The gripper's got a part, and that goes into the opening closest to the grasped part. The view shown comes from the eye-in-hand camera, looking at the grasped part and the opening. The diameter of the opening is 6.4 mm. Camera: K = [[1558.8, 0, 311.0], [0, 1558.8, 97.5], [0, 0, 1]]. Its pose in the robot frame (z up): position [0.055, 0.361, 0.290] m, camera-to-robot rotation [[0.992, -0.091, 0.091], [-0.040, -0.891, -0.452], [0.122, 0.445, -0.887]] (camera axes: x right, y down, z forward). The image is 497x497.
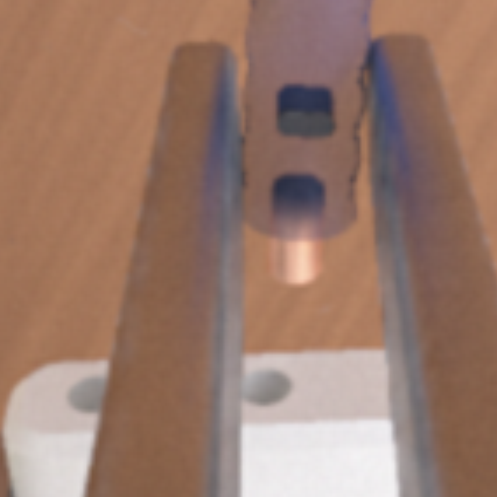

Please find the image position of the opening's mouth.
(264, 386)

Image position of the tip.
(293, 269)

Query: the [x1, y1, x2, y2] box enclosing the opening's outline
[237, 368, 292, 405]

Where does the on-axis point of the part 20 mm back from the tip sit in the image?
(303, 108)

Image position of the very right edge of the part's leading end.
(319, 270)

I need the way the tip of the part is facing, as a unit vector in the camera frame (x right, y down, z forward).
[-0.06, 0.89, 0.45]

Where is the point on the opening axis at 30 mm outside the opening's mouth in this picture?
(251, 168)

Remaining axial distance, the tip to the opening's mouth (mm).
16.7 mm

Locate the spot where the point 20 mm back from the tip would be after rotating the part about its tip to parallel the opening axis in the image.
(286, 113)

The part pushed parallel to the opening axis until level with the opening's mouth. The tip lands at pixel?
(299, 386)

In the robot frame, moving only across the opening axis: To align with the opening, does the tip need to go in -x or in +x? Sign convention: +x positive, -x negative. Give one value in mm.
-4.0

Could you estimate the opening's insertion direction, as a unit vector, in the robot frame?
[0.00, -1.00, -0.05]

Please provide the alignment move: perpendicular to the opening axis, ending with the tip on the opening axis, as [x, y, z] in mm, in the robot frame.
[-4.0, 0.0, -0.6]

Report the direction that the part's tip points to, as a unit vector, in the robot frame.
[-0.10, -1.00, 0.00]

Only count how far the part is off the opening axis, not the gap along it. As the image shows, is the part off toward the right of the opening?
Yes

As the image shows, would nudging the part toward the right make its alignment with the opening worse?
Yes
